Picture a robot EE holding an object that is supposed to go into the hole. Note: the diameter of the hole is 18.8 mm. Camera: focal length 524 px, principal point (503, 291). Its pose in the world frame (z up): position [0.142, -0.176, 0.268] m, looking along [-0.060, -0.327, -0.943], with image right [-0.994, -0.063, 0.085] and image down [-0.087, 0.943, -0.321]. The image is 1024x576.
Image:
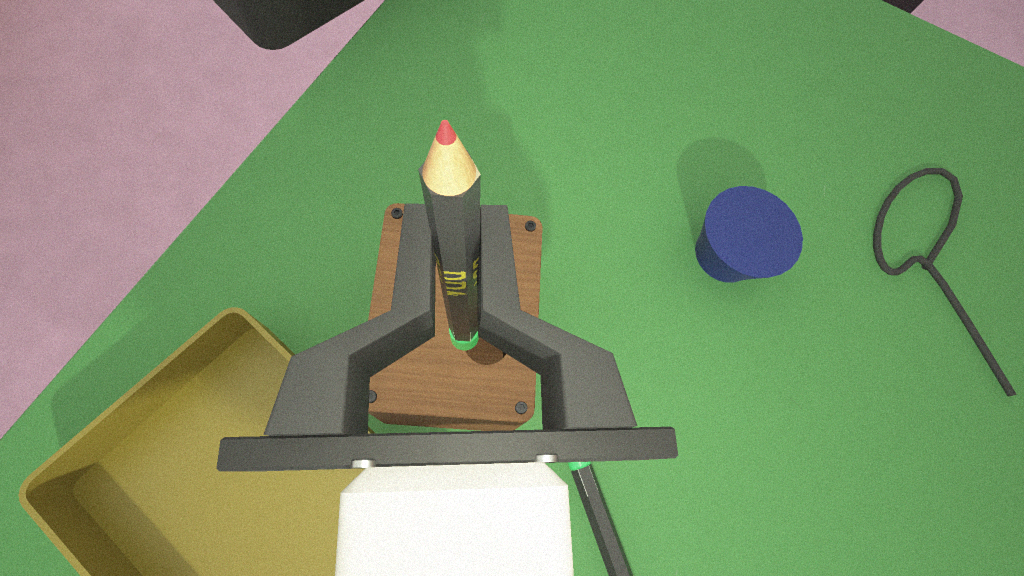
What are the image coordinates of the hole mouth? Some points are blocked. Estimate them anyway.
(486, 342)
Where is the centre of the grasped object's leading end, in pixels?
(464, 337)
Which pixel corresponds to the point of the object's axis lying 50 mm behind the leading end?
(460, 296)
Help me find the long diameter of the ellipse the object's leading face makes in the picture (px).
23 px
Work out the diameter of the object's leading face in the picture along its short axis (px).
22 px
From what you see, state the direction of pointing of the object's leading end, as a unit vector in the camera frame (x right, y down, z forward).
[-0.05, 0.32, 0.94]
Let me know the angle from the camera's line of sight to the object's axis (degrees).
14°
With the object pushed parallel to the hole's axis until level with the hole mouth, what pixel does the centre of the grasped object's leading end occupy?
(464, 344)
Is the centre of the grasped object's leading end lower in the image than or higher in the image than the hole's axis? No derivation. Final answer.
Lower
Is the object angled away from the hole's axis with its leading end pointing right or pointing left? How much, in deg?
Right, 2°
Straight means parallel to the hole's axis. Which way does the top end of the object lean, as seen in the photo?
Left
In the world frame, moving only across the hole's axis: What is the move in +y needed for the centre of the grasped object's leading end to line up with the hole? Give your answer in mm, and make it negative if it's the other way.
-1.5
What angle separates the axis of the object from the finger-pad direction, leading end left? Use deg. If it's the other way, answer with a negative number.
-2
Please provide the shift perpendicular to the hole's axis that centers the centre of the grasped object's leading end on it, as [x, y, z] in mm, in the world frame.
[-9.0, -1.5, 0.0]
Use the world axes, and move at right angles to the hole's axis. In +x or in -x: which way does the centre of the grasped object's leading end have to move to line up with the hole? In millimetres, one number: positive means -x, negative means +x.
9.0
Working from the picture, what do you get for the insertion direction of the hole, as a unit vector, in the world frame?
[0.00, 0.00, -1.00]
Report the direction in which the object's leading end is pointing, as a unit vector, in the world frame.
[-0.04, 0.00, -1.00]
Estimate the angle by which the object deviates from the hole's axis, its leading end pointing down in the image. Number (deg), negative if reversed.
0
